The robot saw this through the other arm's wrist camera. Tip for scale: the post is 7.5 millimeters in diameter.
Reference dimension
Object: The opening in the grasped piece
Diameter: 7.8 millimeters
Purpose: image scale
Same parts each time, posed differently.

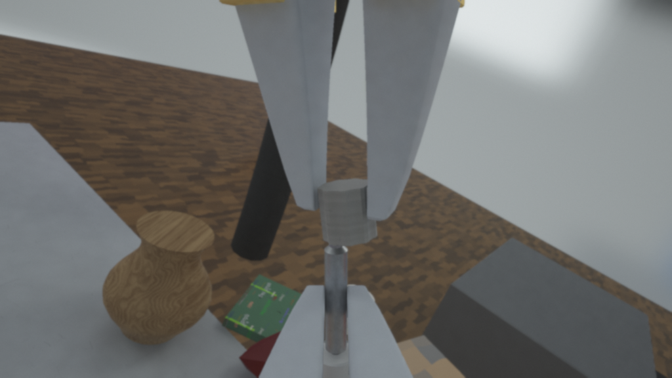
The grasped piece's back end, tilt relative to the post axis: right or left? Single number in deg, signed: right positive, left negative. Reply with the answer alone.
-6
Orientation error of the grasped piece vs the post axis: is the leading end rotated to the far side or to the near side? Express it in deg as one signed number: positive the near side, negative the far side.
5
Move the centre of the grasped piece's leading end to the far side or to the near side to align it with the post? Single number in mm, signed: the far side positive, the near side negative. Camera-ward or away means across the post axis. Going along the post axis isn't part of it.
1.1

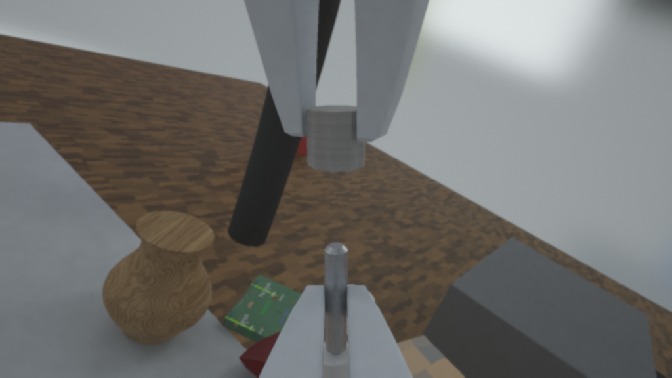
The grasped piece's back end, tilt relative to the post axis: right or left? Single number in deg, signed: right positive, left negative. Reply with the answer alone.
0
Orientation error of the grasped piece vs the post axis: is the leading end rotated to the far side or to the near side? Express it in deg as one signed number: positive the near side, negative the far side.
0
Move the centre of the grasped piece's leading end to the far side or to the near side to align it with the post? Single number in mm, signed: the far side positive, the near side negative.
0.0

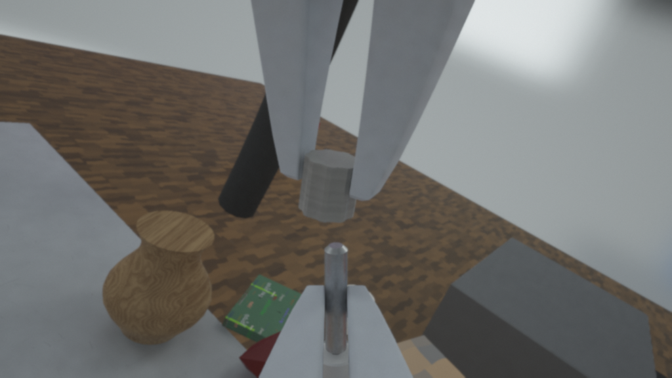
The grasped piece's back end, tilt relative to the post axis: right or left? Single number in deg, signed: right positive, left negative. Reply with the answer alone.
8
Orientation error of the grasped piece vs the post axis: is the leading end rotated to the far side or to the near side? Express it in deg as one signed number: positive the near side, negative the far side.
-5
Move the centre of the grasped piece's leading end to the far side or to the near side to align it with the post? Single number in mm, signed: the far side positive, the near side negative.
2.1

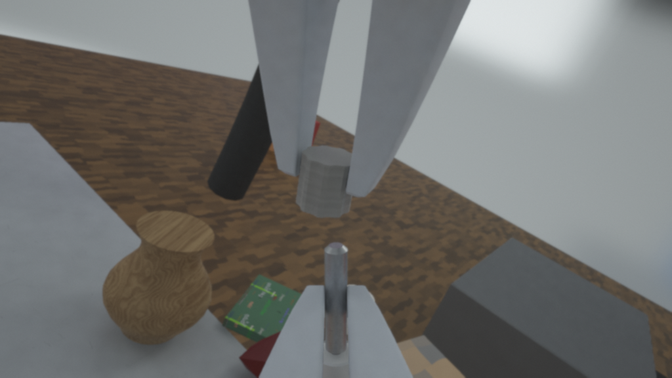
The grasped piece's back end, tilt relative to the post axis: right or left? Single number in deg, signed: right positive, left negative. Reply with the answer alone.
9
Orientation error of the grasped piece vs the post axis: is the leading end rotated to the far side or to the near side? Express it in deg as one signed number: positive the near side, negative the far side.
-7
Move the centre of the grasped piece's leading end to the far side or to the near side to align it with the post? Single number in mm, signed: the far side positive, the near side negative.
-2.0

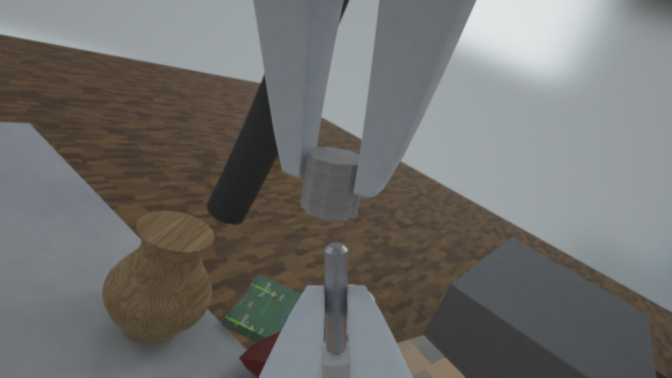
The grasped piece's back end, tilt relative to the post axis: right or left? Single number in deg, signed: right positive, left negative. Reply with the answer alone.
8
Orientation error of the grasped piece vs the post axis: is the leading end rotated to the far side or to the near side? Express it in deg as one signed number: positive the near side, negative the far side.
-3
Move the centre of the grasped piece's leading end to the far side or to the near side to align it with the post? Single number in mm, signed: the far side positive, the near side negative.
4.1

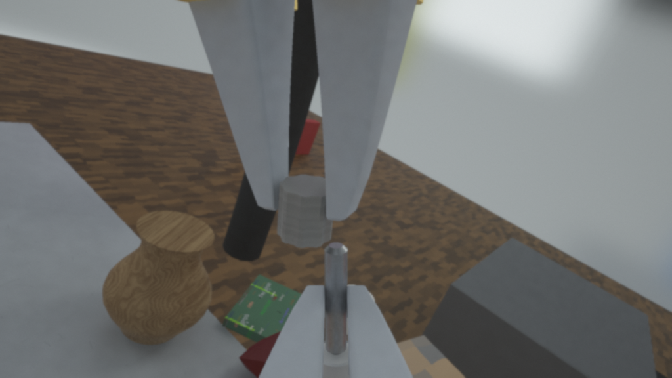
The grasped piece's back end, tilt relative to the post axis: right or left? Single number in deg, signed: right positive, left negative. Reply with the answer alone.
5
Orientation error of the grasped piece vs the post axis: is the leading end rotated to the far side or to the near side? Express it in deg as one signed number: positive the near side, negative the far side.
-6
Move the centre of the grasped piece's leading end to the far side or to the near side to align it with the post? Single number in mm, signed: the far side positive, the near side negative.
0.5

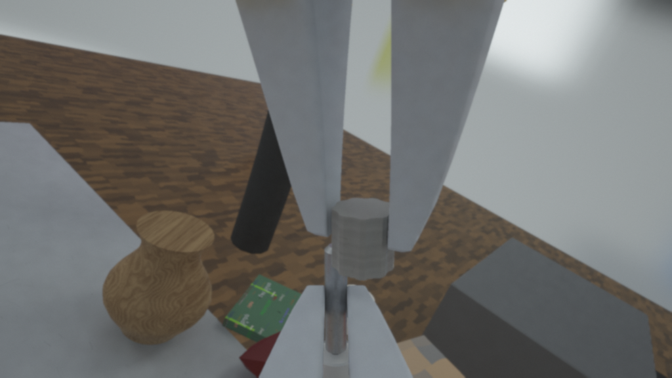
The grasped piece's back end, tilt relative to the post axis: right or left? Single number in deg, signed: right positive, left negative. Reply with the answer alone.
0
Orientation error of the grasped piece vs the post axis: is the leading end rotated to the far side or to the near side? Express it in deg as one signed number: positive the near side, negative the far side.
0
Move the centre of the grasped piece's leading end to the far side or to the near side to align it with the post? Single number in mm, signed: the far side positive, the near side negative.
17.8

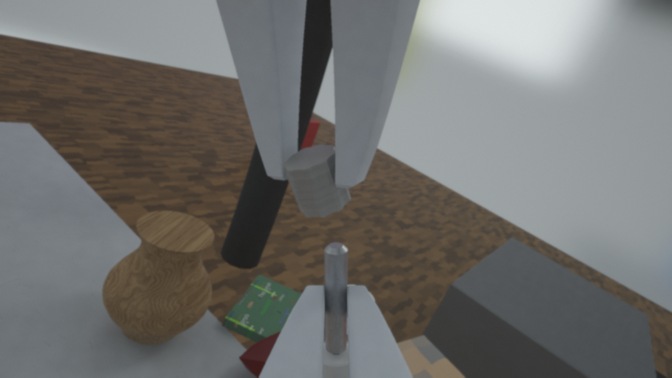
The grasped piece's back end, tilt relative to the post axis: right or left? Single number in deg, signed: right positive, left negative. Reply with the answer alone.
-17
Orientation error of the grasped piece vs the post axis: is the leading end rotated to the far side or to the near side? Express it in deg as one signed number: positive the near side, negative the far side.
-10
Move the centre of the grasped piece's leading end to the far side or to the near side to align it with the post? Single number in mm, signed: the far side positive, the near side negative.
-4.8
